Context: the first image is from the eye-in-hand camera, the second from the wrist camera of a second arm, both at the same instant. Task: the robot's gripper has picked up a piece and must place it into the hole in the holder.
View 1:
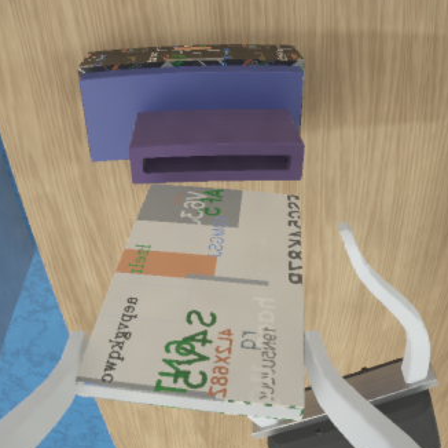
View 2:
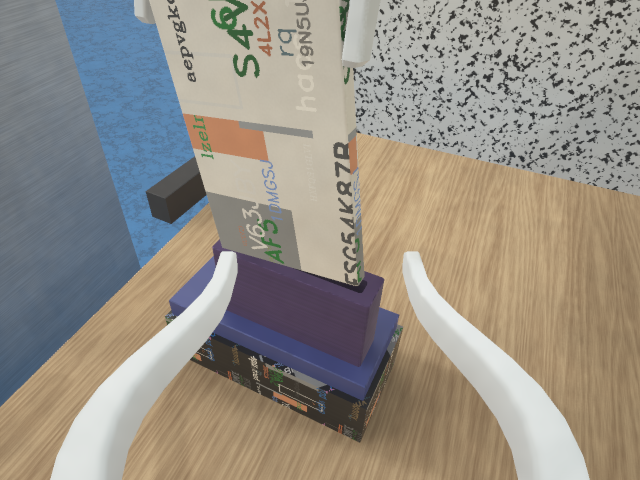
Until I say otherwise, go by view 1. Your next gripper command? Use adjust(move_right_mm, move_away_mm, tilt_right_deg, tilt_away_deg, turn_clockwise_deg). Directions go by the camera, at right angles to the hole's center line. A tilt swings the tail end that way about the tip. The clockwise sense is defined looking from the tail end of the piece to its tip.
adjust(-1.8, -12.0, 8, 1, -2)
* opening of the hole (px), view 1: [217, 163]
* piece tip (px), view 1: [224, 195]
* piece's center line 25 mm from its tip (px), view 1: [219, 222]
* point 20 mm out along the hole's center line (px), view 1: [219, 182]
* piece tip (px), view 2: [288, 260]
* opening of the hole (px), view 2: [295, 262]
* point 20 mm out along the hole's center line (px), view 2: [295, 231]
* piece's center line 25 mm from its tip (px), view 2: [280, 217]
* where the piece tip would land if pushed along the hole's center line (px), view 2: [289, 278]
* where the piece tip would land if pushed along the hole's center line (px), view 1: [222, 183]
